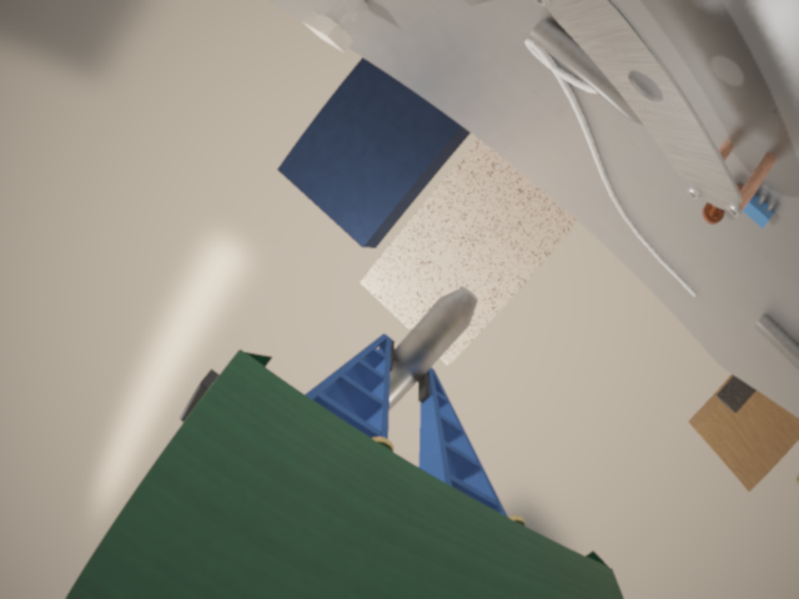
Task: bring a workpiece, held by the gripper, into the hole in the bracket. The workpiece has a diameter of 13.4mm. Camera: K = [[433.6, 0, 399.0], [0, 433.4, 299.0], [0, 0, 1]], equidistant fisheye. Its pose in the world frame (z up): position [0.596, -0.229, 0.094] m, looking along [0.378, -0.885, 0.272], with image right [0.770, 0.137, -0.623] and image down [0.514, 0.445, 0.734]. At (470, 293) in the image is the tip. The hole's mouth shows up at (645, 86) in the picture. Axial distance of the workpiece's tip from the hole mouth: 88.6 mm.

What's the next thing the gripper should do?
Shift the workpiece 5.4 mm closer to the camera. Then push it straight in.

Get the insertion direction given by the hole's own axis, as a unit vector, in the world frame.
[0.00, 0.00, -1.00]

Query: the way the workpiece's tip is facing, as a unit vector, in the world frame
[-0.01, 0.00, -1.00]

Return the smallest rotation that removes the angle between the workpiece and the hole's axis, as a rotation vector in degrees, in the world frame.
[0, 0, 0]

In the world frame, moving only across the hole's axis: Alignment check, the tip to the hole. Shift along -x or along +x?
-x
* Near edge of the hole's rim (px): (651, 79)
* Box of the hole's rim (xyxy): [628, 70, 663, 102]
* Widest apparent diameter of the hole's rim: 44 px
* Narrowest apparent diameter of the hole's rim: 18 px
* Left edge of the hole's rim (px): (628, 72)
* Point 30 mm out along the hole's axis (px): (591, 152)
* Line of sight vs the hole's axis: 63°
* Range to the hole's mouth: 14.9 cm
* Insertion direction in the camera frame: [0.62, -0.73, -0.27]
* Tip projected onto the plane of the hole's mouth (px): (641, 92)
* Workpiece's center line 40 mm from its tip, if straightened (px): (393, 378)
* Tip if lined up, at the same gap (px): (468, 295)
